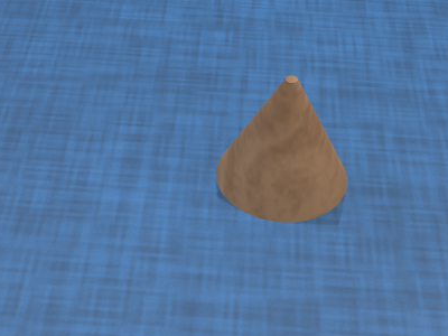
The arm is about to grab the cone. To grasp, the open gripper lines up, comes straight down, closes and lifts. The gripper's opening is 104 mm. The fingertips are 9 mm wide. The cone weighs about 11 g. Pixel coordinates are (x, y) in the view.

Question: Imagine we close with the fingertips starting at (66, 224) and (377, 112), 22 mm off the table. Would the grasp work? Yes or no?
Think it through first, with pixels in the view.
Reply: Way in: clear.
The fingers overlap it by 12 mm from their tips.
They only catch its edge, so the first finger pushes it aside.
Answer: No
